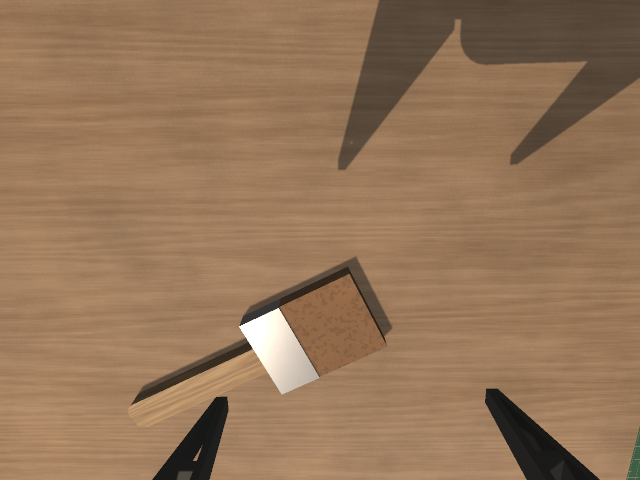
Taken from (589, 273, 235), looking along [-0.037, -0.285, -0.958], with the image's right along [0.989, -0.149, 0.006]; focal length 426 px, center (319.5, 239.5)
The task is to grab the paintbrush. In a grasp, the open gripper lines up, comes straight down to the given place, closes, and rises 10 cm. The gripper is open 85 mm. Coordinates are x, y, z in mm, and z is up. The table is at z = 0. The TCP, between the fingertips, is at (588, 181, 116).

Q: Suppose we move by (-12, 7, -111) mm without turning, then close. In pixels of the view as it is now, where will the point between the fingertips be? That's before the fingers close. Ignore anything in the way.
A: (318, 267)

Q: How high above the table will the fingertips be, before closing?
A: 5 mm

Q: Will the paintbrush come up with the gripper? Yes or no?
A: No
